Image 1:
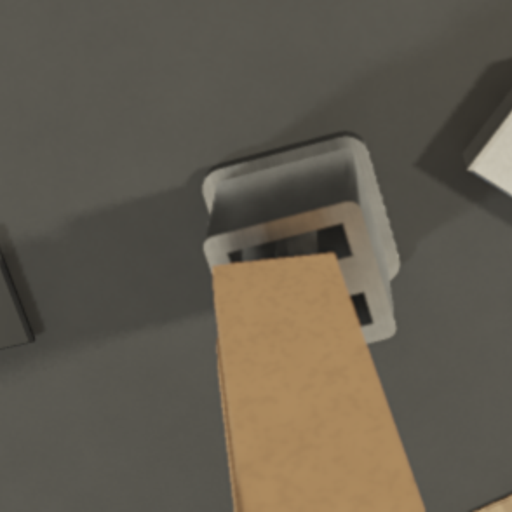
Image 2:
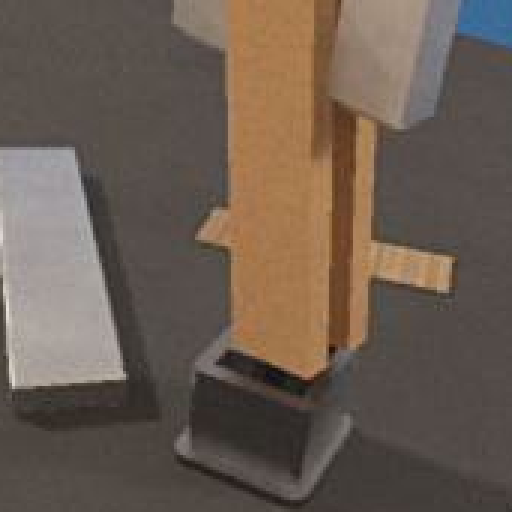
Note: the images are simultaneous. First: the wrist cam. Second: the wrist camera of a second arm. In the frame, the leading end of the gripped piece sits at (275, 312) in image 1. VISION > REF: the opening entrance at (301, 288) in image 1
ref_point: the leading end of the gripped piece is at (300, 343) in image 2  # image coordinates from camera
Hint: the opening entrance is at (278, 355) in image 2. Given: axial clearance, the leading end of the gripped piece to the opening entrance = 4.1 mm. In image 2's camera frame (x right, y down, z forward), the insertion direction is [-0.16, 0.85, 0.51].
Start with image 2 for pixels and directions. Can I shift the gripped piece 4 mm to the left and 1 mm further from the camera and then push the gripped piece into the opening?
No. Tilt the gripped piece's back end 7° to the right and 6° nearer to the camera, pivoting on its tip. Twist it 15° anticlockwise, as seen from its back end. Then make that move, and guide it straight in.

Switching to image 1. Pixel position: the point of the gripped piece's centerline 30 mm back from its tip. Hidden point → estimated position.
(308, 460)

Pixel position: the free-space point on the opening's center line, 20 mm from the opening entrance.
(299, 374)

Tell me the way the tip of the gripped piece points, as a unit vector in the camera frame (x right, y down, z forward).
[-0.19, -0.31, 0.93]

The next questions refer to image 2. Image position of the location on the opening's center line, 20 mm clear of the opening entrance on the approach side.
(291, 261)

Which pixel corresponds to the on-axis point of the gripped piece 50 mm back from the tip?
(303, 62)

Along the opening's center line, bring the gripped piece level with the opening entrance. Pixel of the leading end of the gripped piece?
(297, 362)

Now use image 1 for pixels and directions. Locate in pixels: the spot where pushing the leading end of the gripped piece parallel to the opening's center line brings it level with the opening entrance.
(276, 296)

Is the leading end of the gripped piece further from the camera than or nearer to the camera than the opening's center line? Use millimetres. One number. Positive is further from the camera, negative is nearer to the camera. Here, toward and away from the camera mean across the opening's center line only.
+1

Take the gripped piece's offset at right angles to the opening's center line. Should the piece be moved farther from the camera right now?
No
